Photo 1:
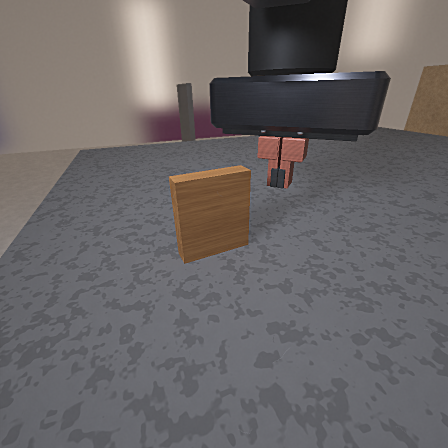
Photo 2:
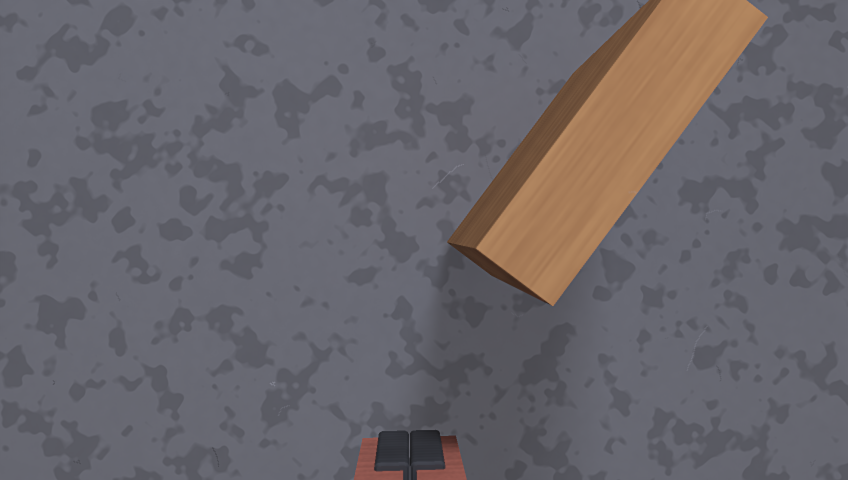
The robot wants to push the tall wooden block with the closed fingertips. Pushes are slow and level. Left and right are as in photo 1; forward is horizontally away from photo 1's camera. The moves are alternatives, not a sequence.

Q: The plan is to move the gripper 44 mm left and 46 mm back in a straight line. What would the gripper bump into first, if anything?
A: The tall wooden block

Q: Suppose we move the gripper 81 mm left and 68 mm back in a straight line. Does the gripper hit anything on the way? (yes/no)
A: yes

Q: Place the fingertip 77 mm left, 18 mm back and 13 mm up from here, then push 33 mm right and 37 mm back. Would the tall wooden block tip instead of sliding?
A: Yes.

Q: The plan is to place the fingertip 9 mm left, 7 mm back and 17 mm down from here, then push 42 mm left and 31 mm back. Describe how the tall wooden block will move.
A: It slides along with almost no turn.

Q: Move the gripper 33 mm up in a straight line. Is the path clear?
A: Yes.

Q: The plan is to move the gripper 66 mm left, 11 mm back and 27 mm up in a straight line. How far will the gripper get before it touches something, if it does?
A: All the way

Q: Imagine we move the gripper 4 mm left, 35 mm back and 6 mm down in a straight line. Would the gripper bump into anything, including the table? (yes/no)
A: no
